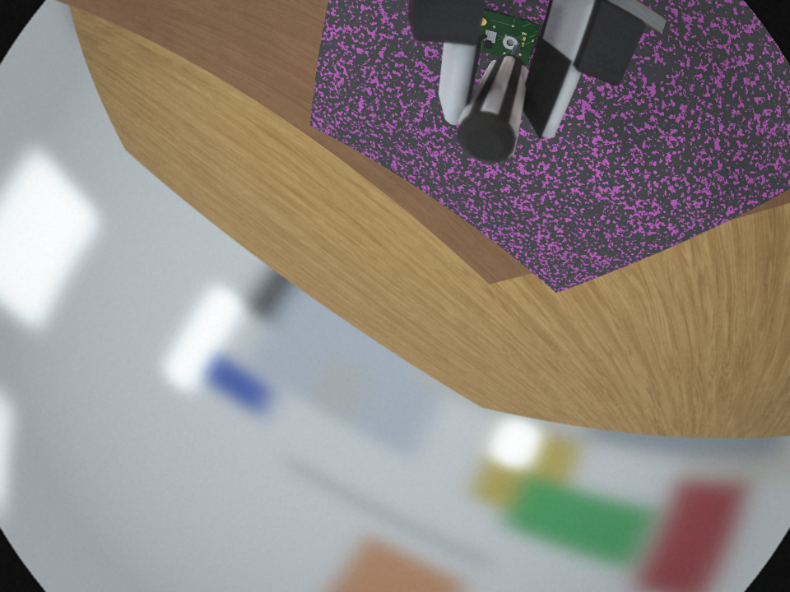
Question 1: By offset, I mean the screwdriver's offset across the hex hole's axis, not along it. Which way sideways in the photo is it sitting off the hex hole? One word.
right
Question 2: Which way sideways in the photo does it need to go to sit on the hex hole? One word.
left
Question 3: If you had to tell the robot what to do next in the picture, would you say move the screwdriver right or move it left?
I'd say move it left.
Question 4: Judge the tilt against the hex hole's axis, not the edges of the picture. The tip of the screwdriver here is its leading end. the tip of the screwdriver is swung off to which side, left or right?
left
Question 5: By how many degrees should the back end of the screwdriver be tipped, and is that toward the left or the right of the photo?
5°, toward the left.
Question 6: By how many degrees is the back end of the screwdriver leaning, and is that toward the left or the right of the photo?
5°, toward the right.
